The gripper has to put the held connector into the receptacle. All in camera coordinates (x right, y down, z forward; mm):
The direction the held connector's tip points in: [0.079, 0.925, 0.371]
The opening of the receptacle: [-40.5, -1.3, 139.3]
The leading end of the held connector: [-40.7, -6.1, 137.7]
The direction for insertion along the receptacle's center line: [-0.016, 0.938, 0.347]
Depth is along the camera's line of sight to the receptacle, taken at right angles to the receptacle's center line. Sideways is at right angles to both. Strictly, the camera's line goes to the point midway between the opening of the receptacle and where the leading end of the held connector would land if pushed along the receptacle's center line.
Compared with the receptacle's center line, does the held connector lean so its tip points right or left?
right

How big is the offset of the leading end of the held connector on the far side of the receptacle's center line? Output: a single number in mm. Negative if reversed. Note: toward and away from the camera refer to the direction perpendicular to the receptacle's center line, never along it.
0.3

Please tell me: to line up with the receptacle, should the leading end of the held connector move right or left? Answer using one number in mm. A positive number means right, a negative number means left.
0.2
